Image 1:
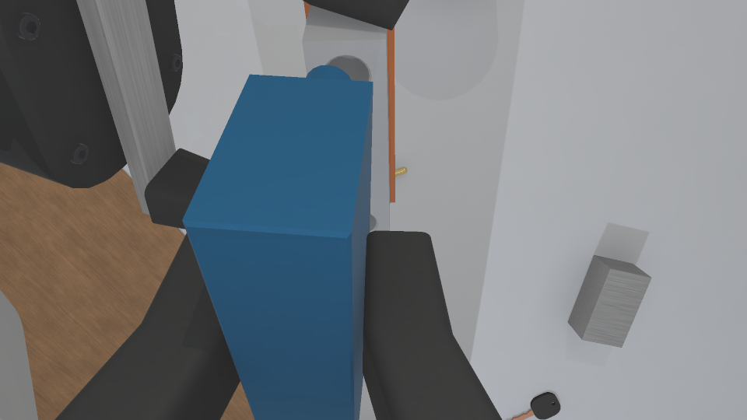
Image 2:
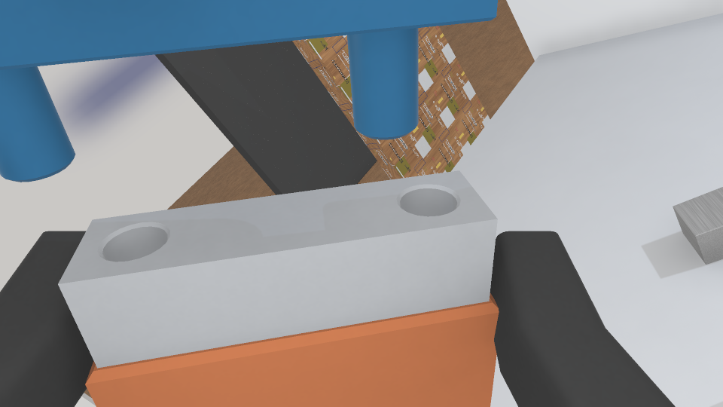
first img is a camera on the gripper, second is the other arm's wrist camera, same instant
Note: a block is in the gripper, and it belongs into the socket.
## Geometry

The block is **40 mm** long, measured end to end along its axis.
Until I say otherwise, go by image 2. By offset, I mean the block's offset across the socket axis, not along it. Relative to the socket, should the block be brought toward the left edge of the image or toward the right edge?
It should be brought toward the right edge.
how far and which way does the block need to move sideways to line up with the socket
7.0 mm right
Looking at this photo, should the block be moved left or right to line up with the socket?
It should be moved right.
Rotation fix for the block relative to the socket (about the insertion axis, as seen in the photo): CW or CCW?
CCW
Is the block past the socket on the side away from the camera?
No
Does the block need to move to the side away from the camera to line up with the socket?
Yes
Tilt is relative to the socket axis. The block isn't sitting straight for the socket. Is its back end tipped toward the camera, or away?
Toward
